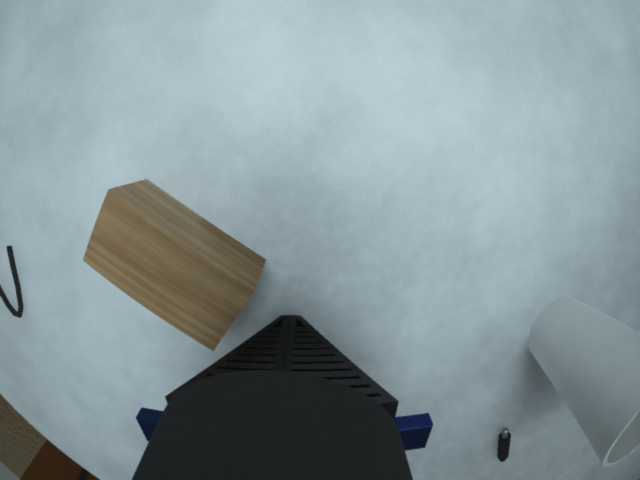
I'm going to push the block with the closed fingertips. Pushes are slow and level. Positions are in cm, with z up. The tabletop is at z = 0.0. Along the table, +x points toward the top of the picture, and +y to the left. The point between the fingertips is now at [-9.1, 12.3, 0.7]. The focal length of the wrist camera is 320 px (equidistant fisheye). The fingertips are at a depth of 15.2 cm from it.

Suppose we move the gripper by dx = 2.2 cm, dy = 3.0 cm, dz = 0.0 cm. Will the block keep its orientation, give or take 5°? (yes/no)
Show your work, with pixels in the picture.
The push goes from [290, 321] to [226, 280].
In the picture, it goes mostly left.
The center of mass is at [174, 260]. Projected to the push's height, it's at [182, 253].
The push's line passes through the center of mass.
Pushing left, through the center of mass, slides it with almost no turn.
Answer: yes

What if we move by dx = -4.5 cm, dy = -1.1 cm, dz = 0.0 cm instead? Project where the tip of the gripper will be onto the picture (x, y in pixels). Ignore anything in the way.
[314, 388]
